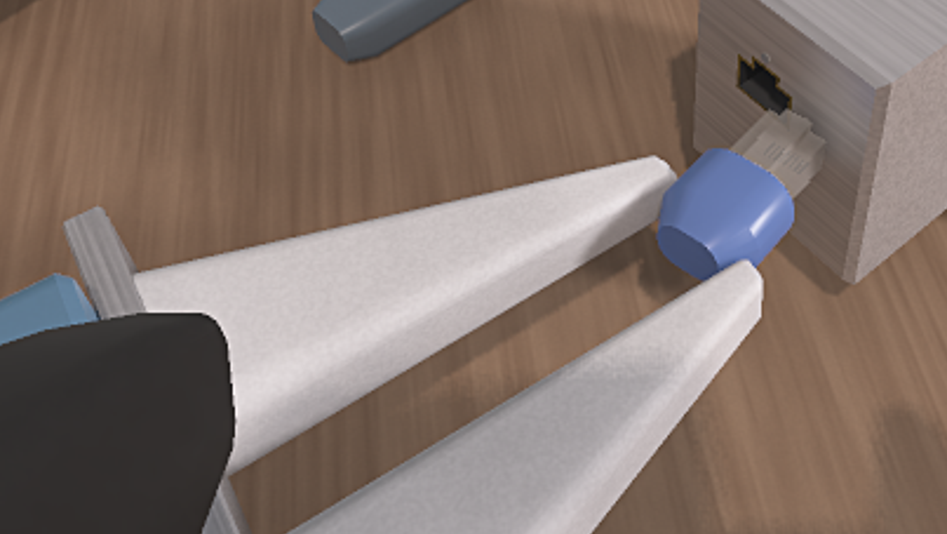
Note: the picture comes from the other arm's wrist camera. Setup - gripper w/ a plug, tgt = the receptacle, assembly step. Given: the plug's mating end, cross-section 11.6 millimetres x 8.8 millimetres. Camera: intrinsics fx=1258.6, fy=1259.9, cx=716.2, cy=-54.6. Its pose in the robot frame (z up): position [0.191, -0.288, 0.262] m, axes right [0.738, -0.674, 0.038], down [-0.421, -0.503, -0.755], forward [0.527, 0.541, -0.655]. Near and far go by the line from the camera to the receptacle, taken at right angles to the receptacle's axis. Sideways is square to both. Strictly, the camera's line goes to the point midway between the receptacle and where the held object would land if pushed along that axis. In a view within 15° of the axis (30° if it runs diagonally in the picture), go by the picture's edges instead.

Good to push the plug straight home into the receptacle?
Not yet. Swing the plug's tail end 8° toward the top of the picture and 11° away from the viewer, pivoting on its tip. Move the plug 9.6 mm toward the top of the picture and 3.1 mm away from the viewer. Then guide it straight in.
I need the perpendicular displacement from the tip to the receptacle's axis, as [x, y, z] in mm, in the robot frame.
[0.0, 9.9, 2.2]
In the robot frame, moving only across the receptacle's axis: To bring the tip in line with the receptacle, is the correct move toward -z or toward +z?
+z
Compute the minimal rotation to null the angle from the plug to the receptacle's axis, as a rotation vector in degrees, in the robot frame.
[0, -5, -13]
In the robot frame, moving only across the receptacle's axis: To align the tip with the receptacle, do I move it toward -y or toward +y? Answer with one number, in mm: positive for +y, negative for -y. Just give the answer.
+9.9
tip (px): (795, 137)
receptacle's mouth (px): (763, 91)
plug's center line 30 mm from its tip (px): (695, 245)
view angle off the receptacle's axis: 60°
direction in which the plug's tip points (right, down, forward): [0.56, -0.45, 0.69]
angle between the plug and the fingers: 22°
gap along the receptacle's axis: 1.7 mm
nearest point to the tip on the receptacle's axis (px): (756, 96)
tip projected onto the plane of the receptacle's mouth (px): (802, 132)
